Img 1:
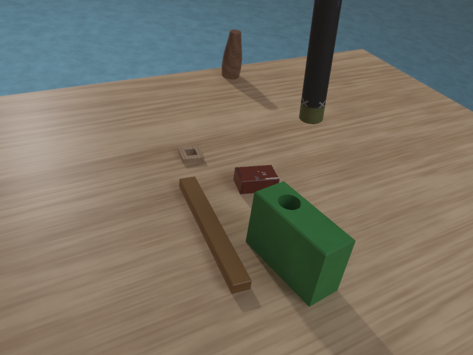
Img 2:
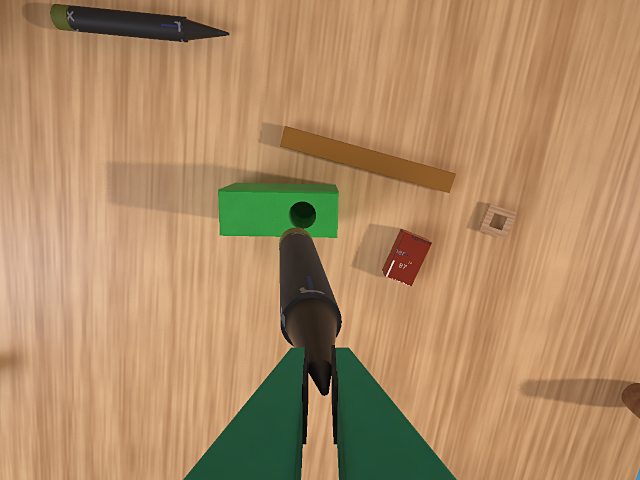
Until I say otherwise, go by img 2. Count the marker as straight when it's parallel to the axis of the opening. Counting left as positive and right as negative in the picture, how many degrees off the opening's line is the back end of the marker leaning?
-5.9°
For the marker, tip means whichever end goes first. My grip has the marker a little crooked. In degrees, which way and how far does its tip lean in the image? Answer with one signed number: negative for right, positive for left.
5.9°
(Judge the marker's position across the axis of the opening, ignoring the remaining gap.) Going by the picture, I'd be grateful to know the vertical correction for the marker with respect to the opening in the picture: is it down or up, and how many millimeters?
Up, 2 mm
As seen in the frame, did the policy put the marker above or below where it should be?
Below
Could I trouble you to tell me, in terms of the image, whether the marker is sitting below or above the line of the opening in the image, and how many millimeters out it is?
Below, 2 mm
